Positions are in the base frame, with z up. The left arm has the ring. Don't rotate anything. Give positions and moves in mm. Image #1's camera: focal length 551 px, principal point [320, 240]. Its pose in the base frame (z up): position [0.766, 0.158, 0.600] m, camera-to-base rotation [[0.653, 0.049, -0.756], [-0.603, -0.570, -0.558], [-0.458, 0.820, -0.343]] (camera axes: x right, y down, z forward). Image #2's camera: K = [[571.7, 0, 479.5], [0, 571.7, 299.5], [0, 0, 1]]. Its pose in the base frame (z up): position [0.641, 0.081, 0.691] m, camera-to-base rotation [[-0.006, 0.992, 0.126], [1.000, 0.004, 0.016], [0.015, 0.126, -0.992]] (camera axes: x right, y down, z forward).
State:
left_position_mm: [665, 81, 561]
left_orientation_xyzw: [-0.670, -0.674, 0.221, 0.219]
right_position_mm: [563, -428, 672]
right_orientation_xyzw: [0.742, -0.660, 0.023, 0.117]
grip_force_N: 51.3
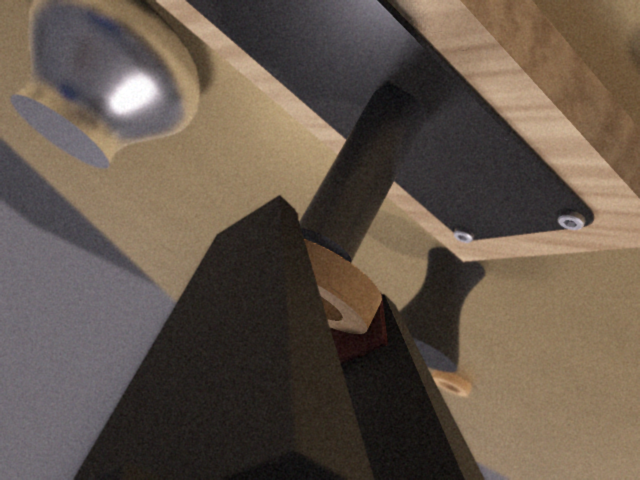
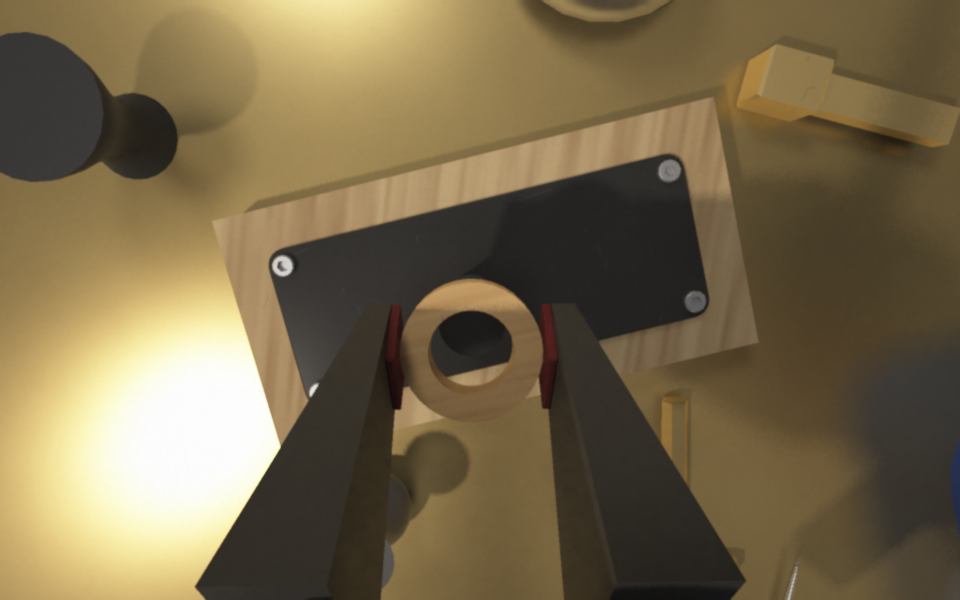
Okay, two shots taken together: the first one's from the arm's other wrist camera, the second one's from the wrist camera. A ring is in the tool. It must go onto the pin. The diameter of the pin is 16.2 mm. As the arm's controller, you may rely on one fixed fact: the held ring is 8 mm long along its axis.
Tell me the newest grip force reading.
51.3 N
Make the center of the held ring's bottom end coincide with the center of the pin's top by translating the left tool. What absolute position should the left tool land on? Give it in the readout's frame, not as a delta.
[661, 81, 555]
